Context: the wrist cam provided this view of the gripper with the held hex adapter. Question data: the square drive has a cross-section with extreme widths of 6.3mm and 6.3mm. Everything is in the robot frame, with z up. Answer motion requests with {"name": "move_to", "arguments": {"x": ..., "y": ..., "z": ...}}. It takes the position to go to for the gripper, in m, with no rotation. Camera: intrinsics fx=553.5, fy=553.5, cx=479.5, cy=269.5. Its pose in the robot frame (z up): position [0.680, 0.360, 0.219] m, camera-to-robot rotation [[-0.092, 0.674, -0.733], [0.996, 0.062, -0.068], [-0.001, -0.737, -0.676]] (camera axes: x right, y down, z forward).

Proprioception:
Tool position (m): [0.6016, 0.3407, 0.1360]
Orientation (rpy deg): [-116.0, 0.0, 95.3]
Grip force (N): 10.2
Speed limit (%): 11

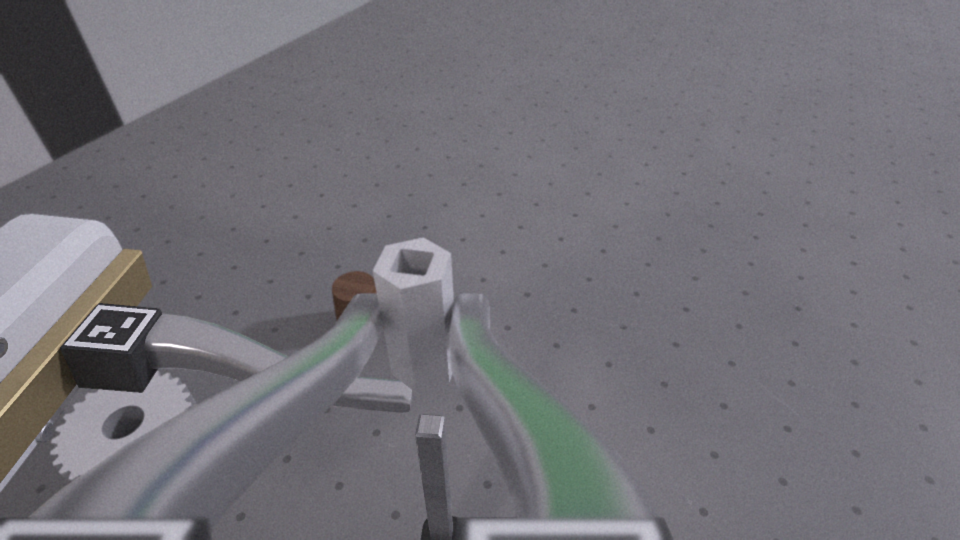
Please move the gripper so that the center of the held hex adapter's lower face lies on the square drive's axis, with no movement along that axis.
{"name": "move_to", "arguments": {"x": 0.6031, "y": 0.3407, "z": 0.1360}}
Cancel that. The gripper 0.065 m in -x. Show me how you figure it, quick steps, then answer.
Now at [0.6016, 0.3407, 0.1360]
Move by [-0.0650, 0.0000, 0.0000]
x: 0.6016 - 0.0650 = 0.5366
y: 0.3407 + 0.0000 = 0.3407
z: 0.1360 + 0.0000 = 0.1360
Final answer: {"name": "move_to", "arguments": {"x": 0.5366, "y": 0.3407, "z": 0.1360}}
